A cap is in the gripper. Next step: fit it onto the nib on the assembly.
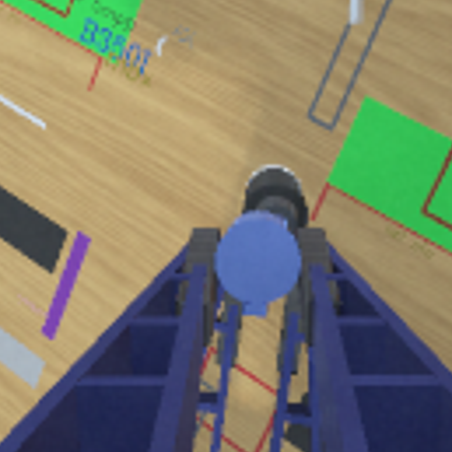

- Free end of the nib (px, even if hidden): [276, 232]
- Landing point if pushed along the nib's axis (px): [259, 227]
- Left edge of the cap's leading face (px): [224, 244]
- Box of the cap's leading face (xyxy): [224, 211, 292, 278]
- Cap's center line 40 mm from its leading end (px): [258, 260]
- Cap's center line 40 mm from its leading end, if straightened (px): [256, 282]
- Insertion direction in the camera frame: [0.01, -0.17, 0.99]

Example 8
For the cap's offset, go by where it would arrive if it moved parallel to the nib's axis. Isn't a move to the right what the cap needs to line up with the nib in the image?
Yes

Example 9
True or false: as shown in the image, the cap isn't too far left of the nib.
False
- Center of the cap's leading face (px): [258, 244]

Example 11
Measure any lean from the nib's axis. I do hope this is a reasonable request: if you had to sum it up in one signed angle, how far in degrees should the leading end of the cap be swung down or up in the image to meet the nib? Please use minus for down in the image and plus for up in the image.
+6°

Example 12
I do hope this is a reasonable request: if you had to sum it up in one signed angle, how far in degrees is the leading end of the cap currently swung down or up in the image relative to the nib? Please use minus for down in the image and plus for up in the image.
-6°
